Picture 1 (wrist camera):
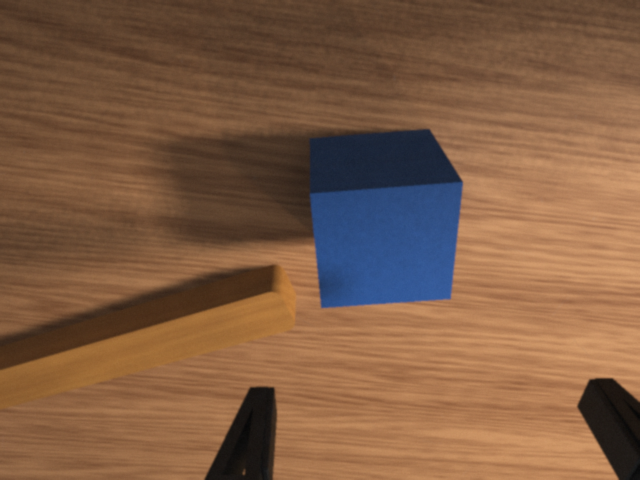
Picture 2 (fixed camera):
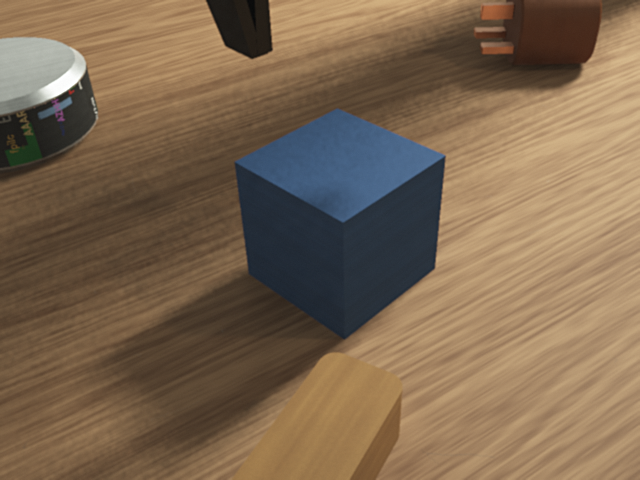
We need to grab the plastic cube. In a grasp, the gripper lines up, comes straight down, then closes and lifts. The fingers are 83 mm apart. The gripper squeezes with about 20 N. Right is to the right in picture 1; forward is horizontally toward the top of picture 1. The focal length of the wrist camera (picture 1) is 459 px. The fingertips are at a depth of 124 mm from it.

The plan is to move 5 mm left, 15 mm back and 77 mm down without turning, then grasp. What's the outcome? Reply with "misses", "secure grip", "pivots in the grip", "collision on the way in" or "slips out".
secure grip

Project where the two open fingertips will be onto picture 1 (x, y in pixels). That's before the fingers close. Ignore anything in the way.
[276, 271] and [469, 267]

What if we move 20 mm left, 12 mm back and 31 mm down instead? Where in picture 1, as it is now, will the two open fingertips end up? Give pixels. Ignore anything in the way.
[224, 347] and [468, 342]

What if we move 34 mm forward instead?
[268, 302] and [629, 294]

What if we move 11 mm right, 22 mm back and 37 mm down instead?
[315, 352] and [542, 347]

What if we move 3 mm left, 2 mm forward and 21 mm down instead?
[270, 338] and [541, 332]

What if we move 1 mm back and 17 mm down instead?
[279, 355] and [553, 348]

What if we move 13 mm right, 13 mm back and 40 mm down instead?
[320, 329] and [551, 324]

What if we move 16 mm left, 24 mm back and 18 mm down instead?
[233, 402] and [484, 396]

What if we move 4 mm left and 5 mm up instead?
[260, 417] and [577, 409]
